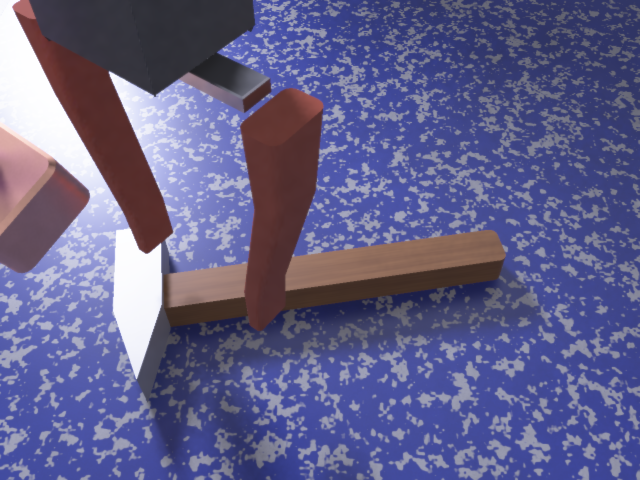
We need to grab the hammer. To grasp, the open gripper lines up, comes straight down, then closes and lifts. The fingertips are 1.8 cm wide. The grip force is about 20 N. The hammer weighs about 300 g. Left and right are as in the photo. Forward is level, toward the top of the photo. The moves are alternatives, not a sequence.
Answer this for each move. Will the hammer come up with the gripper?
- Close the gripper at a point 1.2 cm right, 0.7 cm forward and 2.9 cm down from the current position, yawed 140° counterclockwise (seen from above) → Yes
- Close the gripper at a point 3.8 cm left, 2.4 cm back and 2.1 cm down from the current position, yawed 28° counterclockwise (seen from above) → Yes
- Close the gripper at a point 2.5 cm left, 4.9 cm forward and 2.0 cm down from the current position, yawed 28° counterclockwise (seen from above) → No
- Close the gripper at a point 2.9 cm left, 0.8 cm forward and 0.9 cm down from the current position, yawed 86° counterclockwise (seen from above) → No
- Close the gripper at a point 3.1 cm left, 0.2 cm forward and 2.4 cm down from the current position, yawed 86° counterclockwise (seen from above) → Yes
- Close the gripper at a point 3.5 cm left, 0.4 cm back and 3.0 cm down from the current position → Yes
